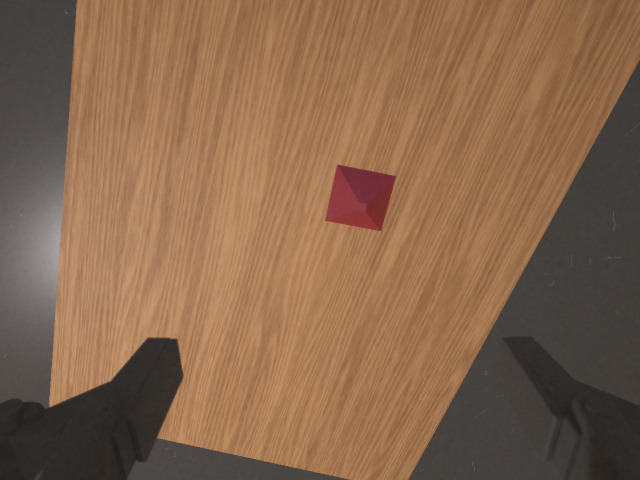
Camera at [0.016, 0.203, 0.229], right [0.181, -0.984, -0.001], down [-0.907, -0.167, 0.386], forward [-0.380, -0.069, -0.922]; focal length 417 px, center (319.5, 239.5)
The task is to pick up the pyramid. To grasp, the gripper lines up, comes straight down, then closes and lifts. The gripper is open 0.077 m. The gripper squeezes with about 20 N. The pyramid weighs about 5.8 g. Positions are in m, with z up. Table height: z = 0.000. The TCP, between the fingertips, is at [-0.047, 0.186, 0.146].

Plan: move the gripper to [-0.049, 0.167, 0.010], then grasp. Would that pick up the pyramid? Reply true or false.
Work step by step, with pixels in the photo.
Open fingertips: [291, 205] and [431, 204]
Their height above the table: 0.010 m
Way in: clear.
The fingers overlap it by 0.005 m from their tips.
They meet a corner or a slope.
That's too steep for friction to hold.
Answer: false
